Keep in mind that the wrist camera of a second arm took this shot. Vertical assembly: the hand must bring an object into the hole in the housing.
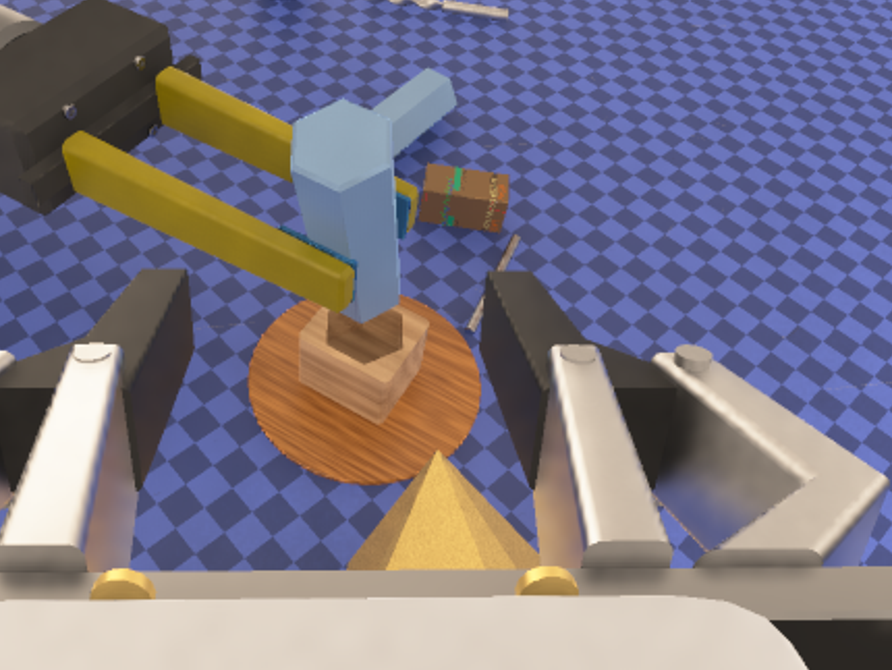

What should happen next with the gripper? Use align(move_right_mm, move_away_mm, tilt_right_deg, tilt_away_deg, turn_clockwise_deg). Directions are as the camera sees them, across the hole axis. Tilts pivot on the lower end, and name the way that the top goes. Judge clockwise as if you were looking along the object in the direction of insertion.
align(2.4, 5.5, 6, 14, 0)
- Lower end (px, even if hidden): [362, 286]
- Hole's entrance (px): [365, 329]
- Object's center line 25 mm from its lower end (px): [357, 252]
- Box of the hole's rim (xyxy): [326, 297, 402, 362]
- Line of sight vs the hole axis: 38°
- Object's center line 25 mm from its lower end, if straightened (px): [367, 237]
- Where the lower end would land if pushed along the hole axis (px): [357, 339]
